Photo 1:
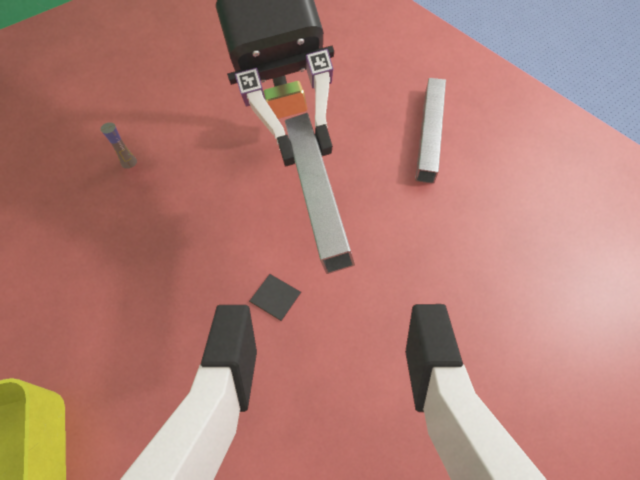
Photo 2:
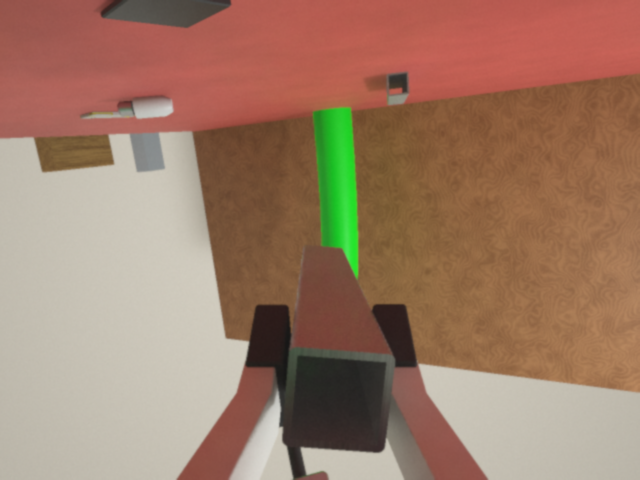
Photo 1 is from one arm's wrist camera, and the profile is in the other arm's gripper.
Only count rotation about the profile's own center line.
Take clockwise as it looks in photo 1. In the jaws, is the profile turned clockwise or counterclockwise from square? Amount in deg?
Counterclockwise, 6°
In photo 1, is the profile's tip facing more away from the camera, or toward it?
Toward
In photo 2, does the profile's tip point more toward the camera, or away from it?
Away
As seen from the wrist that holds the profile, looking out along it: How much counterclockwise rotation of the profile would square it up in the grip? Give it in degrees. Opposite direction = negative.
6
